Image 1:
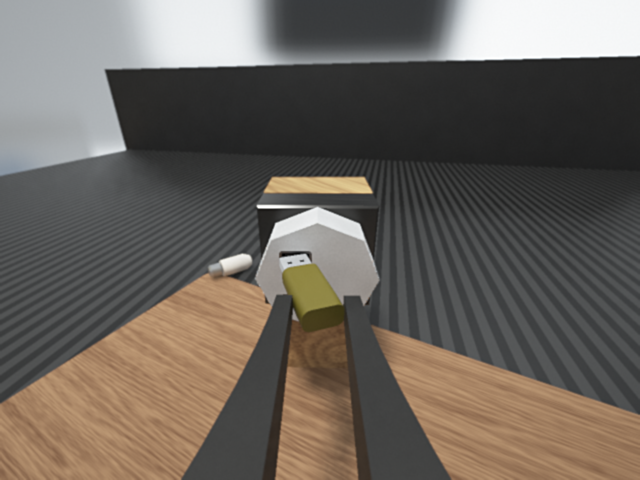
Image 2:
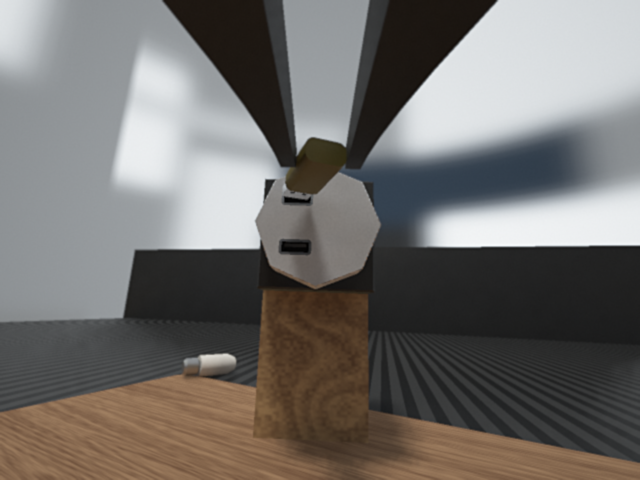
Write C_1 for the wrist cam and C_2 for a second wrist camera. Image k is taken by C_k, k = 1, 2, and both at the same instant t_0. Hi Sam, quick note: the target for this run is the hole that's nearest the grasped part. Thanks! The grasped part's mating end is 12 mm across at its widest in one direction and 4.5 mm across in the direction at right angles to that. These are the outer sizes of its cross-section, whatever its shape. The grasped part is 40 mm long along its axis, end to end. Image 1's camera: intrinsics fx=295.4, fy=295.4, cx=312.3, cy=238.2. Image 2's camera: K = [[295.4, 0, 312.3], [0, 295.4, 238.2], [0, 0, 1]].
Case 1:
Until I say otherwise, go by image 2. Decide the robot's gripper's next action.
Tilt the grasped part's back end 19° left and 4° away from the camera, pivoting on its leading end. Shift the grasped part 1 mm right and 1 mm towards the camera. Then guide it straight in.
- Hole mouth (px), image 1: [295, 258]
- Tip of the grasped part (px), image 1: [292, 260]
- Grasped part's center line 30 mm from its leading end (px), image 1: [314, 300]
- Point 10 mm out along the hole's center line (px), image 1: [293, 269]
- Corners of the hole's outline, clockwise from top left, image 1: [281, 253], [309, 253], [309, 262], [281, 262]
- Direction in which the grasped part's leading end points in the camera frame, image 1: [-0.31, -0.41, 0.86]
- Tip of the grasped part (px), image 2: [295, 193]
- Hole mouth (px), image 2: [297, 198]
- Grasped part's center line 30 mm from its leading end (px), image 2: [316, 164]
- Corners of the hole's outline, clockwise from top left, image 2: [284, 192], [311, 193], [310, 203], [283, 202]
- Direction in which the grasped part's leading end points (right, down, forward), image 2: [-0.32, 0.20, 0.93]
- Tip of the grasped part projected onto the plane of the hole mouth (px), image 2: [295, 196]
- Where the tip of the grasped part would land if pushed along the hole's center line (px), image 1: [293, 256]

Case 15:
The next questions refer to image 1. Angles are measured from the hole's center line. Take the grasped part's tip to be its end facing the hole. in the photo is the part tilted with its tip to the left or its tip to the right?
left
